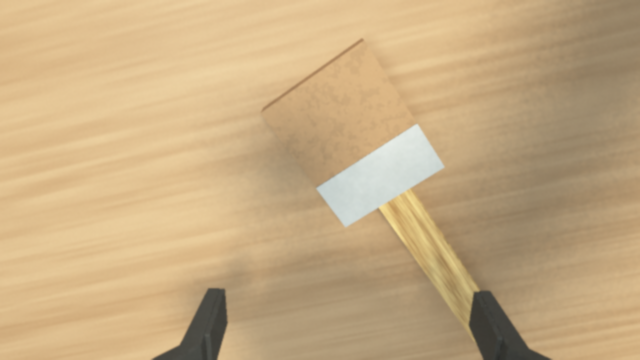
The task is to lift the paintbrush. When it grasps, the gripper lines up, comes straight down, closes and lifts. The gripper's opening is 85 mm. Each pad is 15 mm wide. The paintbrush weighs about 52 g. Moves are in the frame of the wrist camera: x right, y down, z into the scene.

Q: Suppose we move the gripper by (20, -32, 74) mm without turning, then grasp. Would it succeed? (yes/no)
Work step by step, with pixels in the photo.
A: Open fingertips: (295, 203) and (462, 204)
Their height above the table: 8 mm
Way in: clear.
The fingers overlap it by 5 mm from their tips.
Width at the pads: 55 mm
Once gripped, the pads press on it about 15° from head-on.
Weight: about 52 g
Center of mass: (393, 194), 10 mm horizontally from the middle of where it's gripped
The pads can hold that.
Answer: yes
